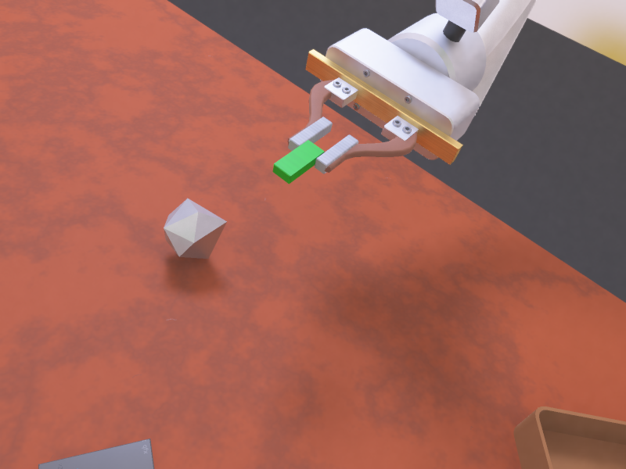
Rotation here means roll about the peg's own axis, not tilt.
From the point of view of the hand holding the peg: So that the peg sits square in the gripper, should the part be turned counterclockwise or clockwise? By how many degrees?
0°
